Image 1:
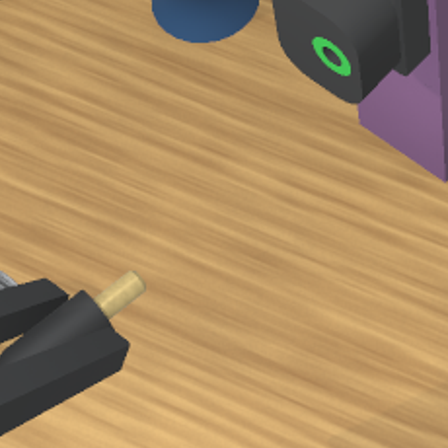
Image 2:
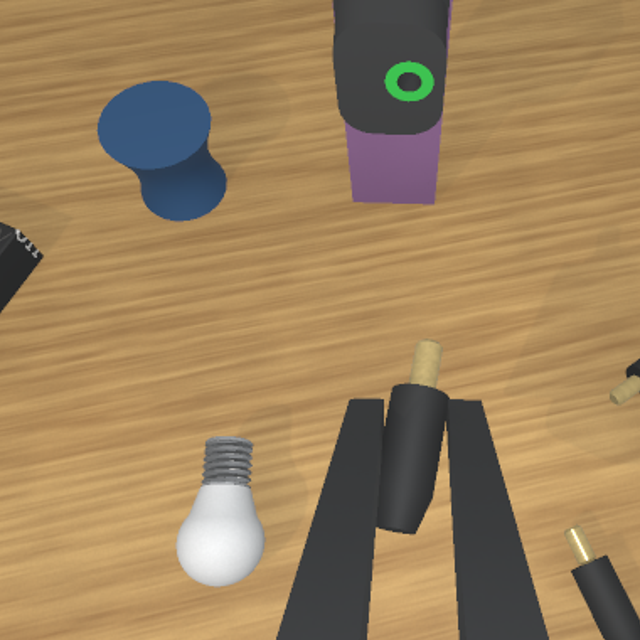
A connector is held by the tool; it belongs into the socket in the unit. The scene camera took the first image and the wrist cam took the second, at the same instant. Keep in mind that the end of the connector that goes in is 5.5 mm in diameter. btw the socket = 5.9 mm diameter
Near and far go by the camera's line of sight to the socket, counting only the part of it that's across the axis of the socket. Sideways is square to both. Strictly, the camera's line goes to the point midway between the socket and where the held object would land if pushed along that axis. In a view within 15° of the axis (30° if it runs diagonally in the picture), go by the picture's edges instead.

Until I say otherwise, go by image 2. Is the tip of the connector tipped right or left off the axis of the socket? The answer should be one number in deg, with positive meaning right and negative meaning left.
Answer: 10

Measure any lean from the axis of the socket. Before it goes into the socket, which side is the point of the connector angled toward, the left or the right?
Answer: It's angled toward the right.

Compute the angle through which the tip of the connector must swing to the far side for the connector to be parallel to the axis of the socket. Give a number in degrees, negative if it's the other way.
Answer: 2

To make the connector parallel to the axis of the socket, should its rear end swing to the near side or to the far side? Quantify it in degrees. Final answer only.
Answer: near side, 2°
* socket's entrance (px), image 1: [331, 56]
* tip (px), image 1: [140, 278]
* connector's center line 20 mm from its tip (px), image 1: [63, 338]
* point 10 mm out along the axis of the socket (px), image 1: [302, 85]
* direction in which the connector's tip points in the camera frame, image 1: [0.75, -0.57, 0.34]
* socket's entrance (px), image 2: [409, 82]
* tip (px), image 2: [430, 342]
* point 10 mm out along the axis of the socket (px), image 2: [408, 115]
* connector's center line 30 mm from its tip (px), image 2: [403, 489]
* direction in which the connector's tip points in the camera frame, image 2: [0.17, -0.94, 0.29]
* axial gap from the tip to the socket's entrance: 67.1 mm
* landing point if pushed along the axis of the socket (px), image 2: [430, 84]
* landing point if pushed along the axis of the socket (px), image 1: [348, 68]

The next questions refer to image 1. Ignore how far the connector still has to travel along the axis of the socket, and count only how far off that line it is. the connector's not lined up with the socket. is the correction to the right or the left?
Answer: to the left
